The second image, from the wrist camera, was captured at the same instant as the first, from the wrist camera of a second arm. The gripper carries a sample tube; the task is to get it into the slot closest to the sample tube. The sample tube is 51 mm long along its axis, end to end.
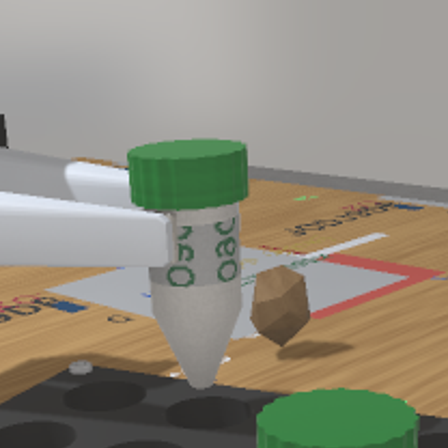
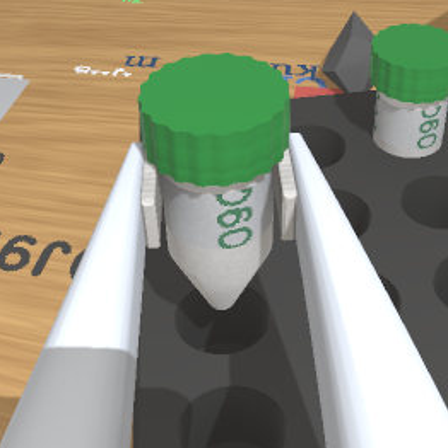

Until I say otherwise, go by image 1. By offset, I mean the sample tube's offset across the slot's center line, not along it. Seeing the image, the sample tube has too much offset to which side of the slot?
The left

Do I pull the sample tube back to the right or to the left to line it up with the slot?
right

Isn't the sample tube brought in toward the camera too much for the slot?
No

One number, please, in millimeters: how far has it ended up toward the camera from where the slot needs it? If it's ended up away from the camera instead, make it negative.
-0.6 mm
